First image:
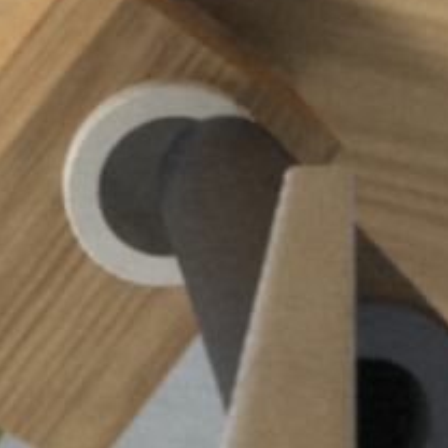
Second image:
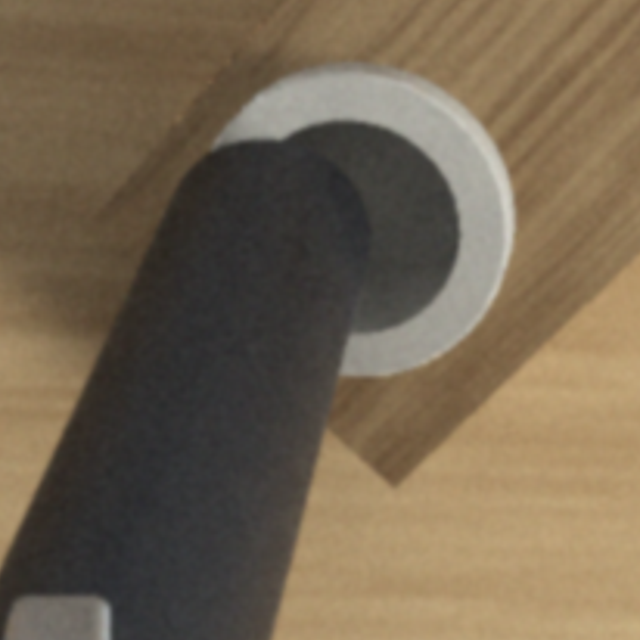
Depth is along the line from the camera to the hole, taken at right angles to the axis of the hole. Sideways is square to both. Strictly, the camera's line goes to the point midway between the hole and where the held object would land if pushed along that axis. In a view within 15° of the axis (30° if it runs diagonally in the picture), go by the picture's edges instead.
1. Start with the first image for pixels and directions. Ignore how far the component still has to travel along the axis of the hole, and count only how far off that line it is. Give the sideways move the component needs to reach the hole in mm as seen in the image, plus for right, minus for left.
-9 mm
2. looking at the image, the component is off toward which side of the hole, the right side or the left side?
the right side
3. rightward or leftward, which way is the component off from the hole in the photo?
rightward
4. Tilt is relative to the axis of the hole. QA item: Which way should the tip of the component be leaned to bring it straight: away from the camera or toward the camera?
The tip should be leaned 8.9° toward the camera.
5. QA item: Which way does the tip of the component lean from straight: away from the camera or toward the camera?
The tip leans 8.9° away from the camera.
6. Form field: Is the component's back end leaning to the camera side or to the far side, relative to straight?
The back end leans 8.9° to the camera side.
